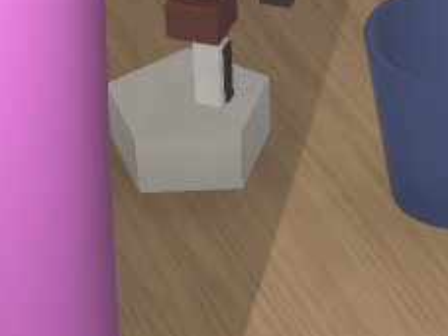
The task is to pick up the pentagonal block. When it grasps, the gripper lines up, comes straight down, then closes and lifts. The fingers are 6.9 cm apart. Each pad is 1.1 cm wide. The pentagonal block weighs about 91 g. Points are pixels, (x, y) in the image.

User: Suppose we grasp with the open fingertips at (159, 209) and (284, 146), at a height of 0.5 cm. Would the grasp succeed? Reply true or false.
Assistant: false
